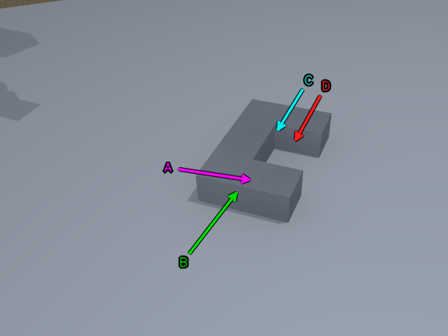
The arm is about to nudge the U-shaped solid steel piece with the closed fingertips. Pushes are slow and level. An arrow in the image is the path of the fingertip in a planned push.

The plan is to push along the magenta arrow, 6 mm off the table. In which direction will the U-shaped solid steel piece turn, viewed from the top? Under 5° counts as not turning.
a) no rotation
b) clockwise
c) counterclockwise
c
